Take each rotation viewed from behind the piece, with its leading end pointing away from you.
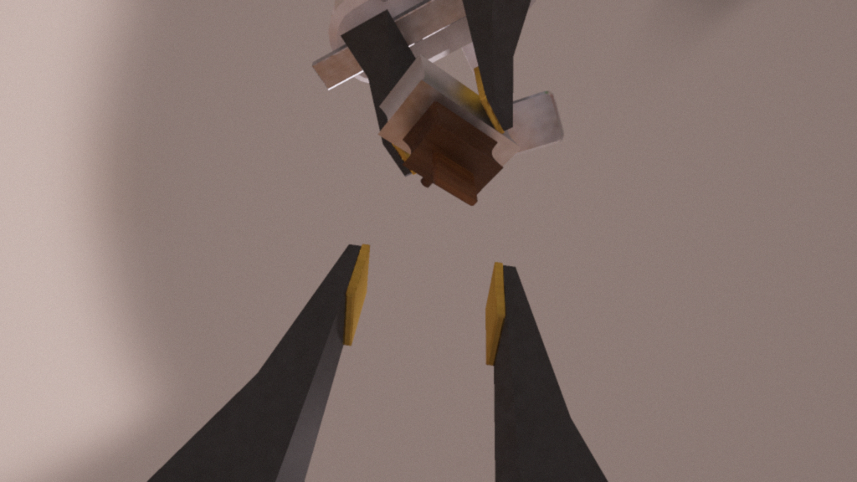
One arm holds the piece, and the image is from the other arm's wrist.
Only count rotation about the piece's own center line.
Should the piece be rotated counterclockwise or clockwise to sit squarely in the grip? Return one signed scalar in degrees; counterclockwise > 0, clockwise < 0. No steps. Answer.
25
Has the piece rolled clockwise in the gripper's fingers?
Yes
